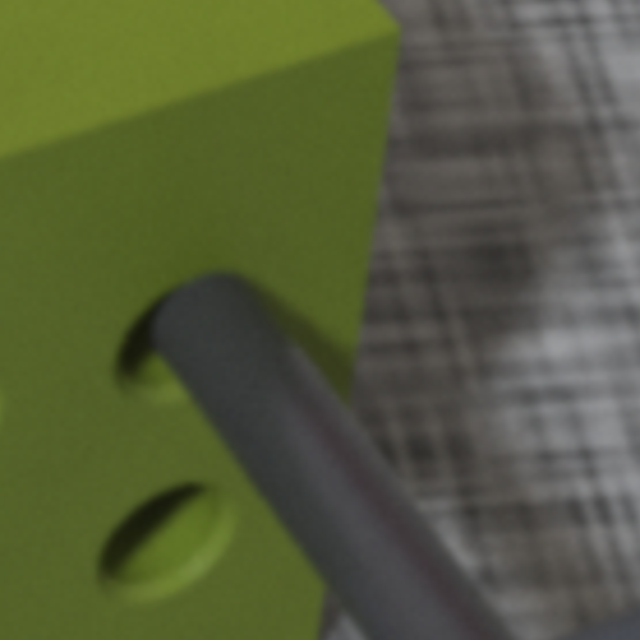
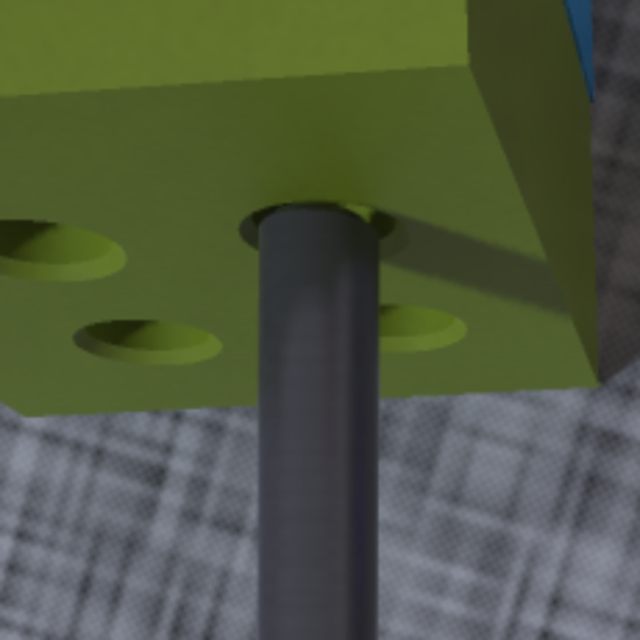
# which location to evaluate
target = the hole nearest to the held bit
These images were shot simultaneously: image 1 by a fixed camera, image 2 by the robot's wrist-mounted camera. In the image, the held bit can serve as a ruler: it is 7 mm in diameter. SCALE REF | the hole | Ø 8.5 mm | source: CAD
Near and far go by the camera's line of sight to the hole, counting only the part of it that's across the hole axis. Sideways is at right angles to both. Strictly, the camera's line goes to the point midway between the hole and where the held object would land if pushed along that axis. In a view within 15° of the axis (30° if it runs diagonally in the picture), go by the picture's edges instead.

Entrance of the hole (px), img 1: [187, 340]
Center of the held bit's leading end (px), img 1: [198, 310]
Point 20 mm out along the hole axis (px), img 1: [353, 562]
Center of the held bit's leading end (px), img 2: [319, 223]
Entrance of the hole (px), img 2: [325, 234]
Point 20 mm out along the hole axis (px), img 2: [339, 574]
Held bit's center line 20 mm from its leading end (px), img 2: [318, 569]
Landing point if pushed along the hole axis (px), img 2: [319, 217]
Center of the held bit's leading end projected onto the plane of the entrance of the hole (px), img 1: [196, 307]
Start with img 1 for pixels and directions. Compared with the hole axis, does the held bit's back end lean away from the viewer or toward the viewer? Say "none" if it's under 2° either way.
Toward
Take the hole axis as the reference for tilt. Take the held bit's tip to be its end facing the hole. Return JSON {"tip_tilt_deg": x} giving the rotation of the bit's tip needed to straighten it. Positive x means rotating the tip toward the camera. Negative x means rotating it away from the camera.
{"tip_tilt_deg": 3}
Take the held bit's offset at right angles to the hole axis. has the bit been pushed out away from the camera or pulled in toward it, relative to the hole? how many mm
pulled in toward the camera, 2.1 mm
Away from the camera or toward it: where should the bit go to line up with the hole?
Away from it
